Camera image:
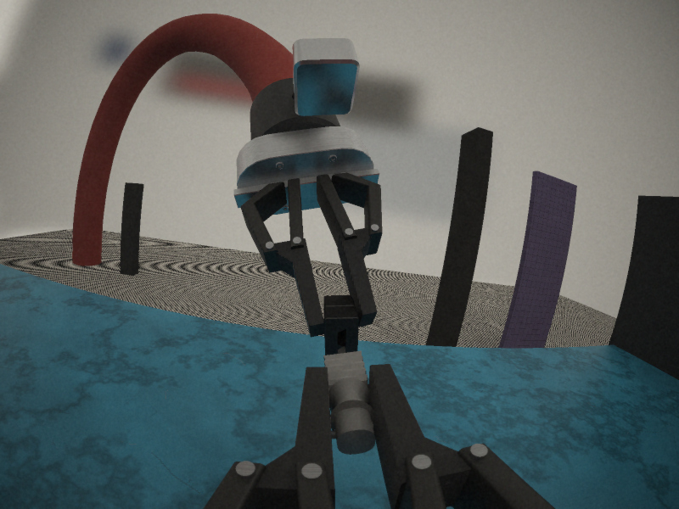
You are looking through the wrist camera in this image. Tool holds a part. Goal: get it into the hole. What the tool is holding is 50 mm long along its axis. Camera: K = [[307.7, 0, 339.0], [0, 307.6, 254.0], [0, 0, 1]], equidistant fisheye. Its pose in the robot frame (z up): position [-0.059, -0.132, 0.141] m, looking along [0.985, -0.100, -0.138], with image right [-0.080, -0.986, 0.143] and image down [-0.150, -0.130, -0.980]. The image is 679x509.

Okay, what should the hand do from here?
Tilt the part's back end 4° toward the camera, pivoting on its tip. Twist it 6° clockwise, as seen from its back end. Move the part 0.9 mm right and 1.1 mm away from the camera. Then guide it straight in.
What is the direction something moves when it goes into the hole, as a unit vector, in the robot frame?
[0.99, 0.00, 0.10]
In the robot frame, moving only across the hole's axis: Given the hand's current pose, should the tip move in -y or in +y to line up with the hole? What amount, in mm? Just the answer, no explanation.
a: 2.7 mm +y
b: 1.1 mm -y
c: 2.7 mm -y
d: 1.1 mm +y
b
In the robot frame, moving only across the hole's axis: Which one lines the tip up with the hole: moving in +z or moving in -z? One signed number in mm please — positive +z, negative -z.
-0.8
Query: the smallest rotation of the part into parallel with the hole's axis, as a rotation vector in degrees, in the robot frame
[0, 3, -2]
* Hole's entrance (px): (341, 338)
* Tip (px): (341, 352)
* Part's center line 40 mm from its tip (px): (352, 420)
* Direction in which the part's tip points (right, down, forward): [-0.08, -0.31, 0.95]
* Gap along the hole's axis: 14.0 mm
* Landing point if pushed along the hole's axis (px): (339, 336)
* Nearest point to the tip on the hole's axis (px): (343, 354)
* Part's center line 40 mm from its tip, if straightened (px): (350, 415)
